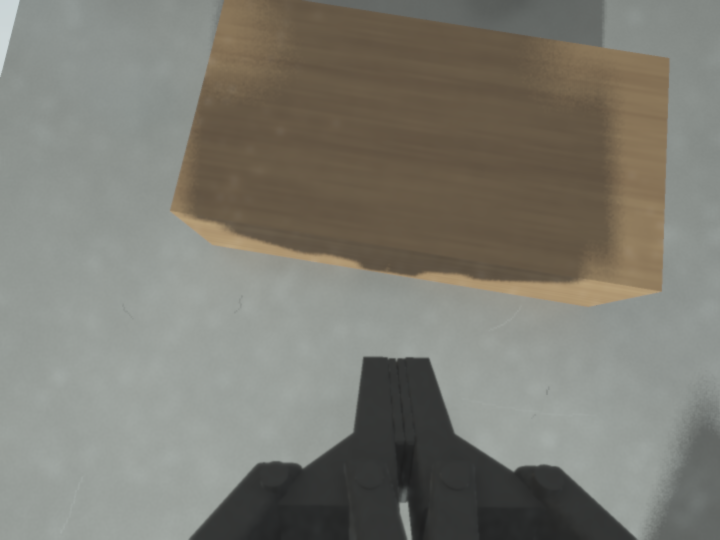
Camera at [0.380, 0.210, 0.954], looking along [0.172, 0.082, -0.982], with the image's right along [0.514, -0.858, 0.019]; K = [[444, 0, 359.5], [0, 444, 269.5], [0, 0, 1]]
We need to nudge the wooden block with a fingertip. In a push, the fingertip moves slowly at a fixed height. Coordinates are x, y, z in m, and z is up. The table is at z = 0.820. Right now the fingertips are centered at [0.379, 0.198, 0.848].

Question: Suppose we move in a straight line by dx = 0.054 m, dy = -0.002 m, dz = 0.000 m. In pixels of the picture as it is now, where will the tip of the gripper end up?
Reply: [508, 203]

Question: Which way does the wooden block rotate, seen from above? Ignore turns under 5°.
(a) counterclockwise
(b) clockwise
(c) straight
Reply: a

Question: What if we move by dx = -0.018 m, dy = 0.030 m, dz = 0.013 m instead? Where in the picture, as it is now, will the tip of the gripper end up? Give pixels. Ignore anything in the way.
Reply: [227, 392]

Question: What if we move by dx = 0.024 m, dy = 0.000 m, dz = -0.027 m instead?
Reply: [425, 310]

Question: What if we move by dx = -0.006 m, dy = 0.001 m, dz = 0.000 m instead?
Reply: [376, 405]

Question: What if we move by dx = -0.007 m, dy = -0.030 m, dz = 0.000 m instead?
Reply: [494, 488]

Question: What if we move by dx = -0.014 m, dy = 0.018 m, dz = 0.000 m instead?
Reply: [295, 397]

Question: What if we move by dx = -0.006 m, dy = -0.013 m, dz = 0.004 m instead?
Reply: [434, 444]
